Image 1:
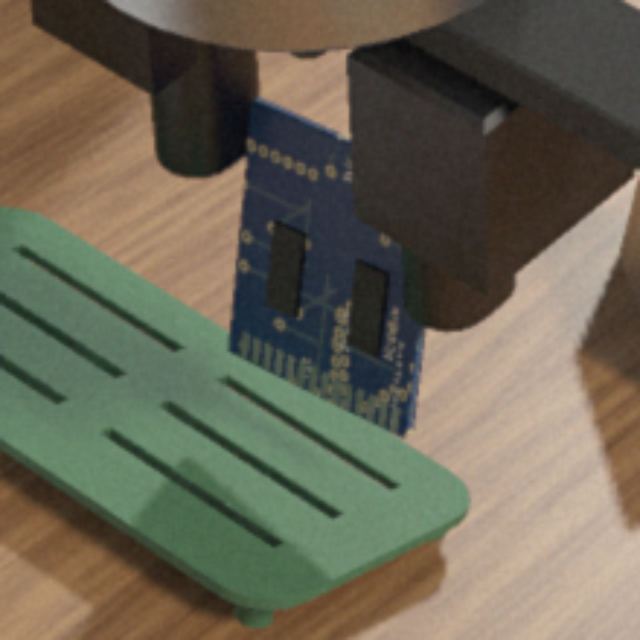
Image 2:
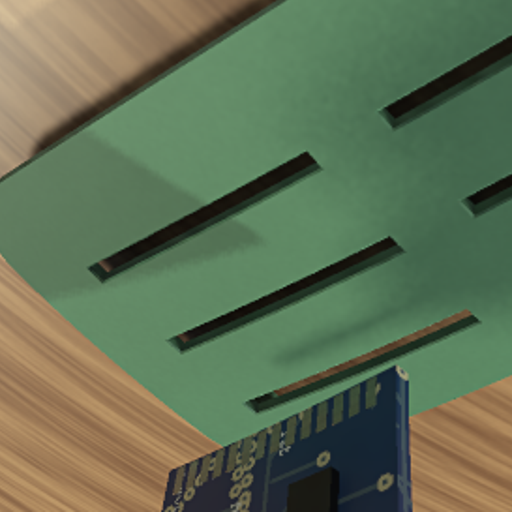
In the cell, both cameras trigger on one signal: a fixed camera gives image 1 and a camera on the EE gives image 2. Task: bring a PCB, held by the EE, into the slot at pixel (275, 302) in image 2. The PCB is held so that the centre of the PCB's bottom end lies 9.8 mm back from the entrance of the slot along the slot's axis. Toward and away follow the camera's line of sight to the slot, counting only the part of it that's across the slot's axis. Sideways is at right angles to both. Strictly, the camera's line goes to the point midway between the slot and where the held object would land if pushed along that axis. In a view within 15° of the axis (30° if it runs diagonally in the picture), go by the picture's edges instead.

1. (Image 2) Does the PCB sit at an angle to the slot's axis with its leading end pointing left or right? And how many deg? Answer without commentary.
Left, 3°
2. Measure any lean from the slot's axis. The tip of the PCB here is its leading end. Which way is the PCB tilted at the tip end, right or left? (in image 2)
Left
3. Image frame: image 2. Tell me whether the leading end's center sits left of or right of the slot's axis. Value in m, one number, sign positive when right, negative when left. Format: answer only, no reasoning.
0.0031
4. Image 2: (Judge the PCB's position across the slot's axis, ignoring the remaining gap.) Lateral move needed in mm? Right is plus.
-3.1 mm
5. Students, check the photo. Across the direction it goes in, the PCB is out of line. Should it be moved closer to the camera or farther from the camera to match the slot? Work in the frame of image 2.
Closer
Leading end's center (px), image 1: [318, 393]
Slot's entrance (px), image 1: [249, 458]
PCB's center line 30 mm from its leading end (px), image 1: [341, 185]
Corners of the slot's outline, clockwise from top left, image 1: [158, 405], [169, 400], [342, 513], [332, 518]
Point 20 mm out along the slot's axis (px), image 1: [275, 329]
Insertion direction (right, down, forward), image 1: [-0.10, 0.77, 0.63]
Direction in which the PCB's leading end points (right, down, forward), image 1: [-0.03, 0.82, 0.58]
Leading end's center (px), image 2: [279, 427]
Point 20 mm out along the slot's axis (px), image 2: [235, 463]
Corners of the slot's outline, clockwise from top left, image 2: [167, 340], [389, 237], [403, 251], [181, 352]
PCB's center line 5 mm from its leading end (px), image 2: [275, 466]
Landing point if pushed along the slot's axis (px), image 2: [295, 354]
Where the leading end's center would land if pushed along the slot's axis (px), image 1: [305, 456]
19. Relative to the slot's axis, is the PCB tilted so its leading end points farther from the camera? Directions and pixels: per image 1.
No
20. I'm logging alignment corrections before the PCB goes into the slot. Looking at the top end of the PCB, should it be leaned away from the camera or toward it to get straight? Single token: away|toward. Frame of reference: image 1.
toward
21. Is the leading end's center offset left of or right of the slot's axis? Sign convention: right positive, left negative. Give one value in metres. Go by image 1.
0.0071
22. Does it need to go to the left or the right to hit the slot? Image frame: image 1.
left
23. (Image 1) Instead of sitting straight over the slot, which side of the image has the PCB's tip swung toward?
Right
